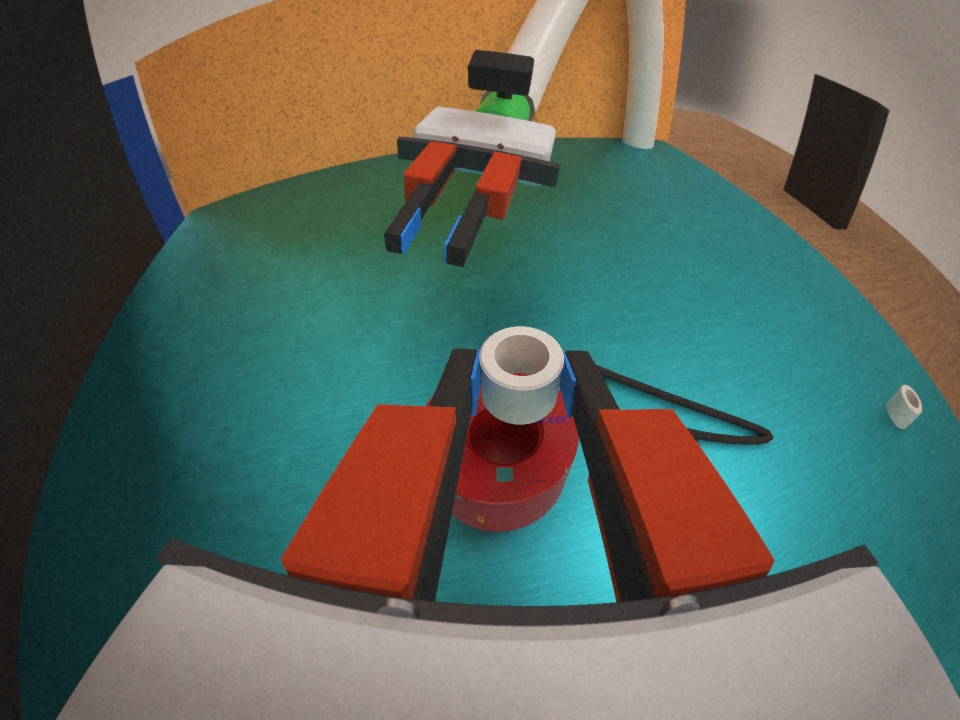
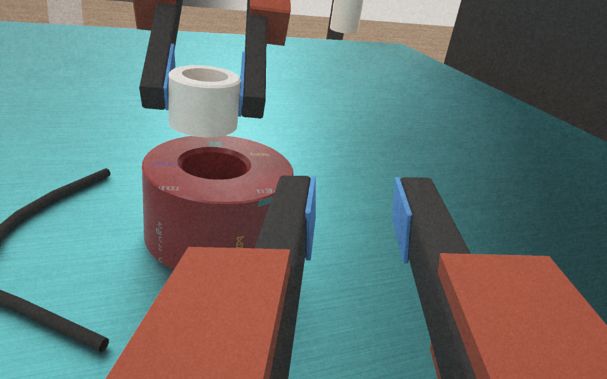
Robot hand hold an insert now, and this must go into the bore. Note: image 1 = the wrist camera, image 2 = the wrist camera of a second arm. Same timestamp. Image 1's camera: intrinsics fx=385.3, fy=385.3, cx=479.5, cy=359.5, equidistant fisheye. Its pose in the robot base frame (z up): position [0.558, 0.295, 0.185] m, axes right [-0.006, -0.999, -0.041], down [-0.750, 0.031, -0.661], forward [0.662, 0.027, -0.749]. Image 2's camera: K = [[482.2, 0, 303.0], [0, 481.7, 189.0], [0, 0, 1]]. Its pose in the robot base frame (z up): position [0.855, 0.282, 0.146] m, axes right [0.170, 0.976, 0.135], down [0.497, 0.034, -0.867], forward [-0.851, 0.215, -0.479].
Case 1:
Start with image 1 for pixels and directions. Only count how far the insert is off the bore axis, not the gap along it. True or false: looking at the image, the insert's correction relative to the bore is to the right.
False
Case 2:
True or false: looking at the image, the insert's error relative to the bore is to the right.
True
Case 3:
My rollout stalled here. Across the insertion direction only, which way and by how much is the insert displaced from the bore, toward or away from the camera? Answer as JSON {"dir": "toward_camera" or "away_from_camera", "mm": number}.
{"dir": "away_from_camera", "mm": 5}
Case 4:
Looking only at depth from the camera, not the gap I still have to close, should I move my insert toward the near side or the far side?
Toward the near side.
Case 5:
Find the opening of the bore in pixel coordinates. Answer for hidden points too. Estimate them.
[504, 430]
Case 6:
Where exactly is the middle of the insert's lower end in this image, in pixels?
[519, 392]
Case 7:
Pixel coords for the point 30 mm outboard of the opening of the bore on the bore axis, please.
[504, 388]
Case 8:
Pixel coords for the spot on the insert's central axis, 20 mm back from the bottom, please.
[521, 358]
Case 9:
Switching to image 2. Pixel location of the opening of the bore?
[214, 162]
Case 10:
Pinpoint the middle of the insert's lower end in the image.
[203, 123]
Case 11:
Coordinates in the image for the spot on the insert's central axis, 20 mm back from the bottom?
[205, 80]
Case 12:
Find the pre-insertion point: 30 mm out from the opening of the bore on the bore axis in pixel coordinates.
[218, 102]
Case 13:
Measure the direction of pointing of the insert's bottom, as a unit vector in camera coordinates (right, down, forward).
[-0.13, 0.87, 0.47]
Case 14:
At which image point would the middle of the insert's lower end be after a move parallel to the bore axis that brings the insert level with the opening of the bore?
[201, 166]
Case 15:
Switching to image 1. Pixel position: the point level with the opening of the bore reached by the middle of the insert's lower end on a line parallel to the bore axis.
[517, 420]
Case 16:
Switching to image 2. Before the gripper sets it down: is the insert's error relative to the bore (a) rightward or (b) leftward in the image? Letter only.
b
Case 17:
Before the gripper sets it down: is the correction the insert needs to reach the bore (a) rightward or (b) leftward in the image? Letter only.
a
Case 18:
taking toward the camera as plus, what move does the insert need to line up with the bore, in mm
-5 mm
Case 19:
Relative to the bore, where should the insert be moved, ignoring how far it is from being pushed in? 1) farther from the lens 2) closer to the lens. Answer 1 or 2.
1
